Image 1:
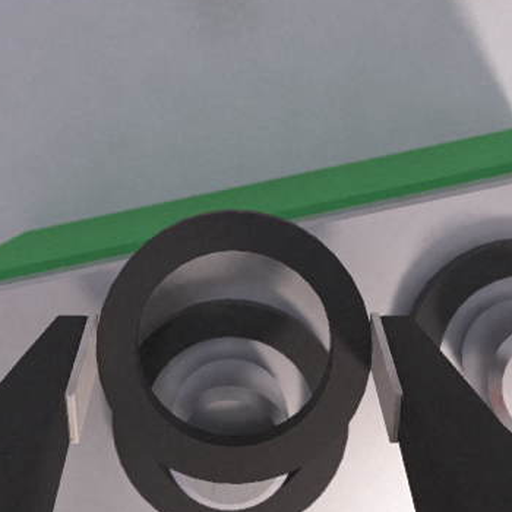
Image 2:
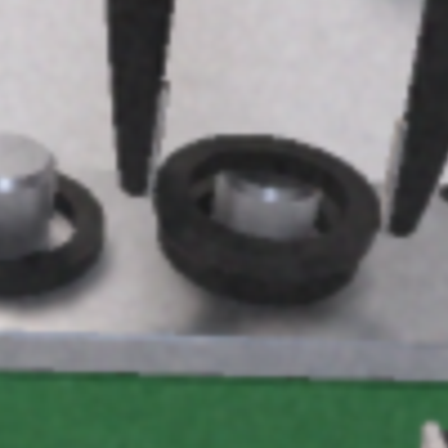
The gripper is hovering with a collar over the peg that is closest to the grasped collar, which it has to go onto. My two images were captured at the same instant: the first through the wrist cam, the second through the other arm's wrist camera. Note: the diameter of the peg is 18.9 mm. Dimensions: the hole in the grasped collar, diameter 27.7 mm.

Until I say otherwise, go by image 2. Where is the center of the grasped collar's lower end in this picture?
x=264, y=213
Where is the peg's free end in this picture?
x=272, y=166
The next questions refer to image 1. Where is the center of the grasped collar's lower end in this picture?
x=234, y=341
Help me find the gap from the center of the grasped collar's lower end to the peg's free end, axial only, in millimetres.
0.3 mm
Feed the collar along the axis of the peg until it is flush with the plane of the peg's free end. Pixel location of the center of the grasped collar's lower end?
x=234, y=341
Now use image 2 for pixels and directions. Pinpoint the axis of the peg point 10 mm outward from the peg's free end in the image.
x=281, y=118
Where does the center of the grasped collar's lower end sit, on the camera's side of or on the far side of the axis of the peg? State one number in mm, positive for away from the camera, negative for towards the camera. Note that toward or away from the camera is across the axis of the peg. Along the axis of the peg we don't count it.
-16.6
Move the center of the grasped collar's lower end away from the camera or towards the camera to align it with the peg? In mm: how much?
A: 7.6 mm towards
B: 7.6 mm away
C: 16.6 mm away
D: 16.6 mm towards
C
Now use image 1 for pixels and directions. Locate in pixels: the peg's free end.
x=229, y=452
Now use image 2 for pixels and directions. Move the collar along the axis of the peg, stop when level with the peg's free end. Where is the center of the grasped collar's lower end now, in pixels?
x=264, y=215
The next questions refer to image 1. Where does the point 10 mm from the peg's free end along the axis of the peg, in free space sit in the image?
x=229, y=482
